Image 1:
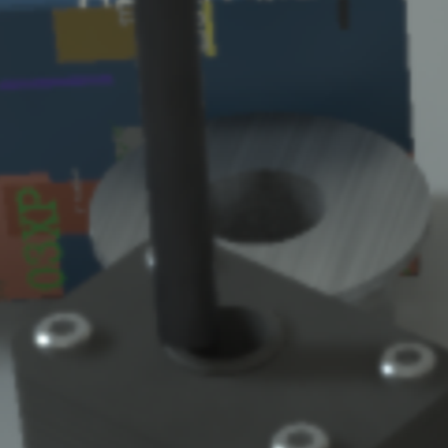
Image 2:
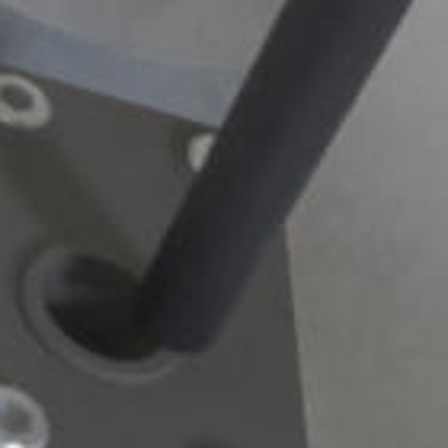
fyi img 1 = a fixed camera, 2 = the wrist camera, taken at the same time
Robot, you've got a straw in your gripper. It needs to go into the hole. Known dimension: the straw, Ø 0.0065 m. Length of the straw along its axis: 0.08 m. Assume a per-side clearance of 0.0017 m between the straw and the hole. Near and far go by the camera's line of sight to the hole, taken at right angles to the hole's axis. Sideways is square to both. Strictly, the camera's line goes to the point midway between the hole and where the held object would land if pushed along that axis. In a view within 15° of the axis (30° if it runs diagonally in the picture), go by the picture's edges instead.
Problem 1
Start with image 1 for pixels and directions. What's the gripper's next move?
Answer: Tilt the straw's upper end 9.2° toward the viewer, pivoting on its bottom. Move the straw 3.7 mm to the right and 2.8 mm away from the viewer. Then push it straight in.
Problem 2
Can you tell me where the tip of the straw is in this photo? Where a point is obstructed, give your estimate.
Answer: (189, 335)
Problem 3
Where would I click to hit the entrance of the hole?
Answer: (224, 332)
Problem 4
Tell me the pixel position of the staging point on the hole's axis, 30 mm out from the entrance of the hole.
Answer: (202, 95)
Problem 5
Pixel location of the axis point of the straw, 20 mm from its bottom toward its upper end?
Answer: (176, 162)
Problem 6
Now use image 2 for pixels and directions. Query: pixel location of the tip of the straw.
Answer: (175, 316)
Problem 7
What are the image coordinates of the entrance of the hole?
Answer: (104, 307)
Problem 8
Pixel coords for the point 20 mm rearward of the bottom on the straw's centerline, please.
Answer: (260, 161)
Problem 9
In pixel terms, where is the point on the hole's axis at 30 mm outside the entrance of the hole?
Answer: (281, 48)
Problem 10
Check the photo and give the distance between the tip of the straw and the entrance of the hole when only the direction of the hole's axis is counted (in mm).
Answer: 2.1
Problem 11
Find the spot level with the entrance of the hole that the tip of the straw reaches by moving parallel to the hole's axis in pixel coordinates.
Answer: (163, 332)
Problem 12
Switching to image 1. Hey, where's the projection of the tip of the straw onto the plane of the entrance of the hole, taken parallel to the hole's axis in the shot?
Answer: (190, 351)
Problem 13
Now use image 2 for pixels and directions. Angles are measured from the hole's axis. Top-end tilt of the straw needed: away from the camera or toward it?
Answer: The top end needs tilting 8.2° away from the camera.
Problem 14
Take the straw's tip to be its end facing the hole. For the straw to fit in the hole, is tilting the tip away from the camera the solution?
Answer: No
